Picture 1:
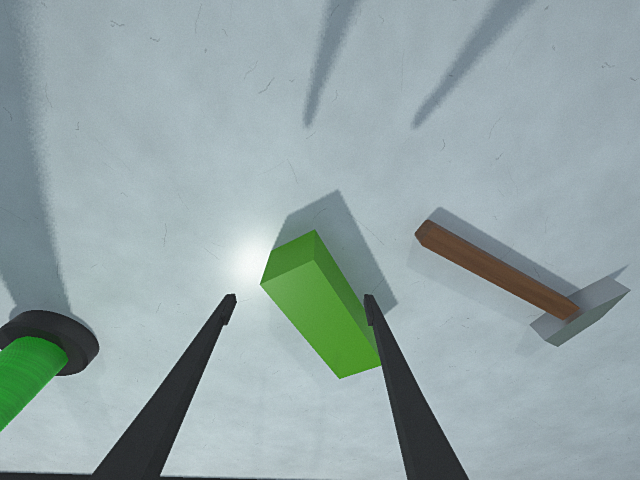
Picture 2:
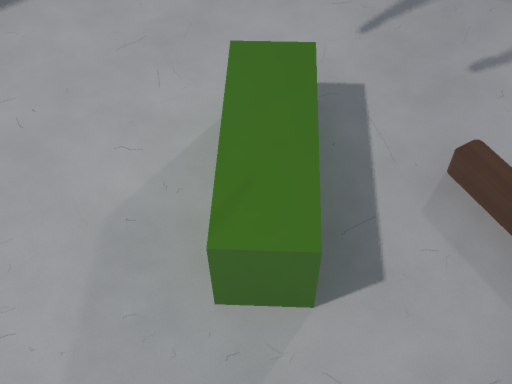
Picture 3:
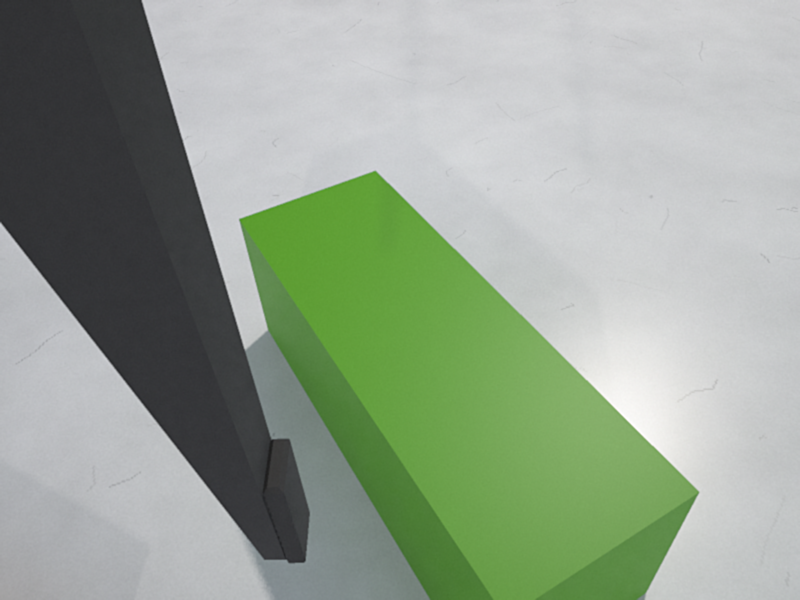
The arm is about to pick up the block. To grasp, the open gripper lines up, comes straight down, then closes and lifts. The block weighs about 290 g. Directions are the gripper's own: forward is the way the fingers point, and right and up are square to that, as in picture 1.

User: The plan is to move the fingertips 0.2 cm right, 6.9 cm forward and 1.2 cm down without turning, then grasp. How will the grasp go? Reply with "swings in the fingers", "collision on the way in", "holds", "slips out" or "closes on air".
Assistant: slips out

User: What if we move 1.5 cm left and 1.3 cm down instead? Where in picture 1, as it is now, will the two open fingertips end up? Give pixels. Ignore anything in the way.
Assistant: [213, 314] and [334, 315]

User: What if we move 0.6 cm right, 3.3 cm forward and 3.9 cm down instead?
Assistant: [266, 308] and [359, 308]
